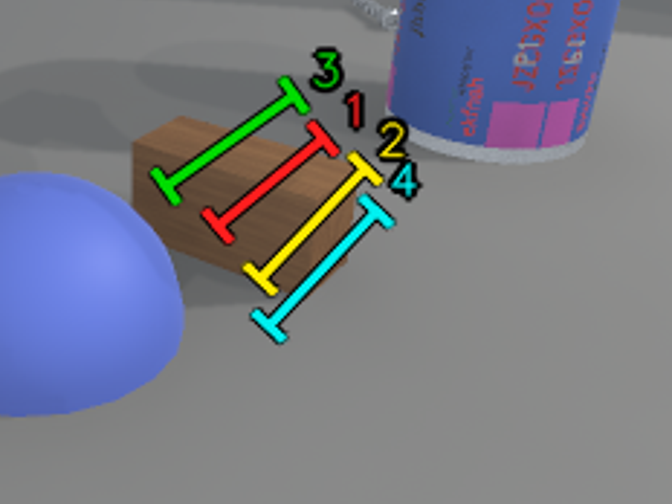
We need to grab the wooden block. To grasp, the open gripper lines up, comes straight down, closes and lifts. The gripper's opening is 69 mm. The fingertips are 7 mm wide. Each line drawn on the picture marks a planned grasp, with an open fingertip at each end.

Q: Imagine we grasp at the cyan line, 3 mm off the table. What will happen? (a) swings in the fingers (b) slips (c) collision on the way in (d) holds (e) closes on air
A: d
